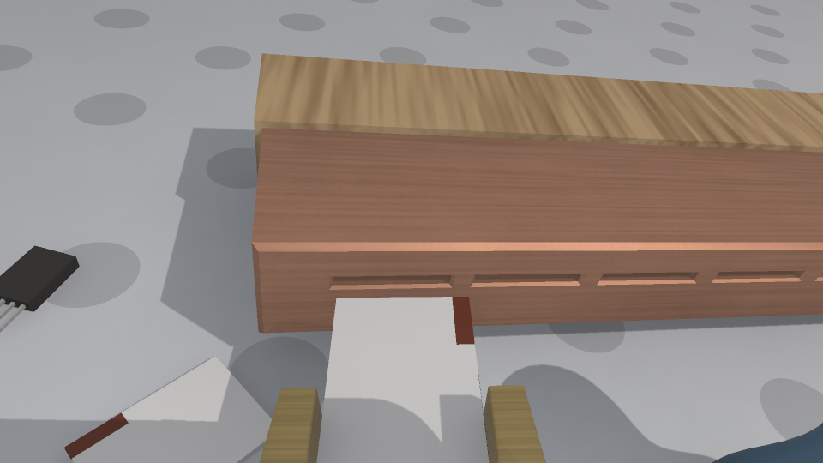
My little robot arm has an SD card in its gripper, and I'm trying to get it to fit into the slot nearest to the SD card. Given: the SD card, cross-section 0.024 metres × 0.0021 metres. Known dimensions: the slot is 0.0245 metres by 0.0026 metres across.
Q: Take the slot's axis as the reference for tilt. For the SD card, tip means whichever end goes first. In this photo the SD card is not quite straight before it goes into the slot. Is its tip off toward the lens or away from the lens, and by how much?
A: Away from the lens, 2°

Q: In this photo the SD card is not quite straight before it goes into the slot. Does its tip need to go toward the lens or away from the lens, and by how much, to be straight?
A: Toward the lens, 2°

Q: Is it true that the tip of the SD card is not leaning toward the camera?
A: Yes

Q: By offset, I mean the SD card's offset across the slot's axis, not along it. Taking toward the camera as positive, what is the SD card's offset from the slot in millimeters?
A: 6.0 mm

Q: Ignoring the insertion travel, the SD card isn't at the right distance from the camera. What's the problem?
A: It's too close to the camera.

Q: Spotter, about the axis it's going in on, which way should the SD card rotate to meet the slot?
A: Clockwise

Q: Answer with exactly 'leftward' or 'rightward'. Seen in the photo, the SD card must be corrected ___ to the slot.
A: leftward

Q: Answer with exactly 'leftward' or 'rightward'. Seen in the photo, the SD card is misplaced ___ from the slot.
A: rightward

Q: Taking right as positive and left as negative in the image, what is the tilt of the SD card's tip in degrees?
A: 8°
